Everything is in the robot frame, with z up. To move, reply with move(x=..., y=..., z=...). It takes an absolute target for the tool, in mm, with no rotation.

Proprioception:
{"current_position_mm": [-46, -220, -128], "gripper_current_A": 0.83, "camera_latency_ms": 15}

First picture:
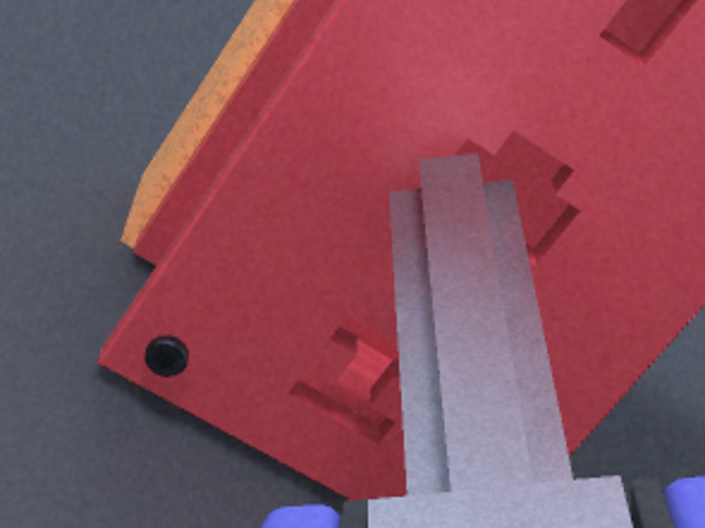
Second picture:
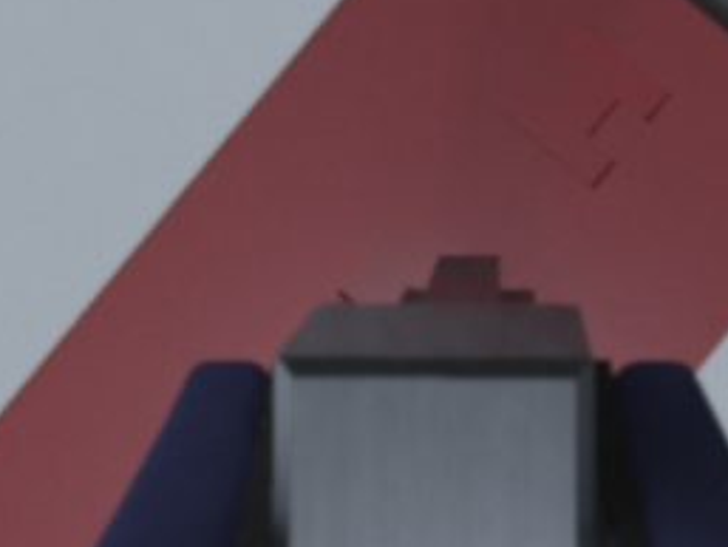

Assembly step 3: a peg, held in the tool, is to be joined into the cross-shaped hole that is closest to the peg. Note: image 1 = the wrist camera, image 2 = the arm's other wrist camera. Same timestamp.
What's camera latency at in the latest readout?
15 ms
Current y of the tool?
-220
